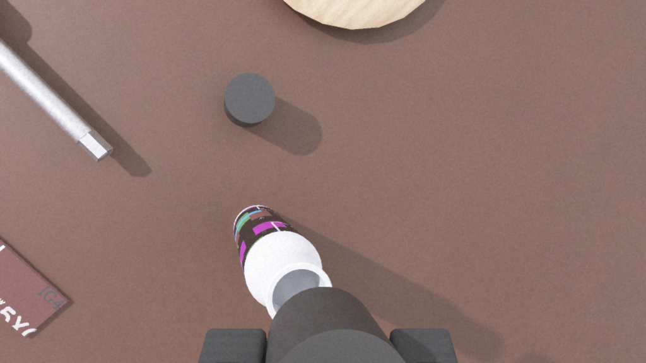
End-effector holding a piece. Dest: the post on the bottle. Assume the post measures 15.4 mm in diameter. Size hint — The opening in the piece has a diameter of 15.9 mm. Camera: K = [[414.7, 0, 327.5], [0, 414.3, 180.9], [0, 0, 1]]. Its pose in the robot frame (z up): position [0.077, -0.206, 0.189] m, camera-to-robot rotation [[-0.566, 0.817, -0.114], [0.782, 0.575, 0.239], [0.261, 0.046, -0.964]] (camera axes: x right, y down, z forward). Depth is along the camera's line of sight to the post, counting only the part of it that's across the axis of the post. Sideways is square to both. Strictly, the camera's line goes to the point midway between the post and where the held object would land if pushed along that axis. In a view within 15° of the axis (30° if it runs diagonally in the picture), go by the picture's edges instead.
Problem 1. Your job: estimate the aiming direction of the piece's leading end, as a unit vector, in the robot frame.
[-0.04, 0.15, -0.99]

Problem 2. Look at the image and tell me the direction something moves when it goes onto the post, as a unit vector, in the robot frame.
[0.00, 0.00, -1.00]

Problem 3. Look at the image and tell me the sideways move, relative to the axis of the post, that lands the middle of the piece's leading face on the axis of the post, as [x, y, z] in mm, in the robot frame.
[-1.4, -1.3, 0.0]

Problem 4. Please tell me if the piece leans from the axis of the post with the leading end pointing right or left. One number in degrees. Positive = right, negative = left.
5

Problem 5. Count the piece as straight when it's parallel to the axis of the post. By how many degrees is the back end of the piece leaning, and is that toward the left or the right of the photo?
5°, toward the left.

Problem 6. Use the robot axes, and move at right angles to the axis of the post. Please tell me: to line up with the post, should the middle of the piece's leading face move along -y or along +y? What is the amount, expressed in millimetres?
-y, 1.3 mm

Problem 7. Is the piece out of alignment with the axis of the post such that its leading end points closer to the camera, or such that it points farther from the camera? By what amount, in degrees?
Farther, 7°

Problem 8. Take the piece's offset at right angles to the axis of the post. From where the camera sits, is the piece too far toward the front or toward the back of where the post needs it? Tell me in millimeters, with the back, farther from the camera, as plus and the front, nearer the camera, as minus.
+1.7 mm

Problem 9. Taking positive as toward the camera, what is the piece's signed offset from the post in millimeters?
-1.7 mm
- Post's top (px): [300, 296]
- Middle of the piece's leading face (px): [322, 340]
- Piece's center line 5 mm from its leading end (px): [325, 351]
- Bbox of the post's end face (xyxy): [265, 262, 333, 330]
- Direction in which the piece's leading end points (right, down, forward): [-0.12, 0.01, 0.99]
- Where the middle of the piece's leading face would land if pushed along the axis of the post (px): [301, 305]
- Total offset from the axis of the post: 1.9 mm
